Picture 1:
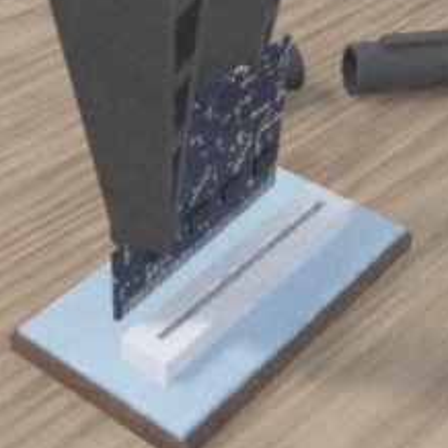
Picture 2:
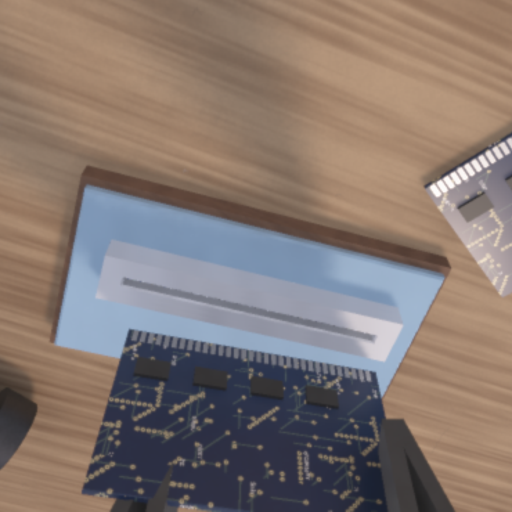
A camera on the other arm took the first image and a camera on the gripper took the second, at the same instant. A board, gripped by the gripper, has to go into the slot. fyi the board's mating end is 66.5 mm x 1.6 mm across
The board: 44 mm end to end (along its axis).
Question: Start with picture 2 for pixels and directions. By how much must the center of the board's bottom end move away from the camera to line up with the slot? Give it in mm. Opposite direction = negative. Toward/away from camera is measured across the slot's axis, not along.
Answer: -12.2
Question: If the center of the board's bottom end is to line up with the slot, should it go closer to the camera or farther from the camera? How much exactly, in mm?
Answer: 12.2 mm closer
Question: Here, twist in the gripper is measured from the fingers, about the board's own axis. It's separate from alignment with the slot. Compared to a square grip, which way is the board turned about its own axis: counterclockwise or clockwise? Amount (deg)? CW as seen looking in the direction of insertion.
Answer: 15° clockwise
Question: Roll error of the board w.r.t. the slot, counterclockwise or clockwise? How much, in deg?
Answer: 3° counterclockwise
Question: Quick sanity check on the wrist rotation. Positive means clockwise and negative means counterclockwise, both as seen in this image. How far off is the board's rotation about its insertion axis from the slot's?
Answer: -3°
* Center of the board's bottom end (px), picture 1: [199, 247]
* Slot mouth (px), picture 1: [245, 264]
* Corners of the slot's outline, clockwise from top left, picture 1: [157, 333], [316, 201], [322, 205], [164, 337]
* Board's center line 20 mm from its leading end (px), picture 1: [203, 183]
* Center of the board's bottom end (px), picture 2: [255, 352]
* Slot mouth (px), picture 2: [253, 311]
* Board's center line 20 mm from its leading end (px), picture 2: [254, 414]
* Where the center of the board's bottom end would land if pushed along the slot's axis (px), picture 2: [255, 348]
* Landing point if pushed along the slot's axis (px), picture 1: [199, 252]
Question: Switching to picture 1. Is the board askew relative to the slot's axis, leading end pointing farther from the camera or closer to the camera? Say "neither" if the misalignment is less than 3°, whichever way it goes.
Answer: neither
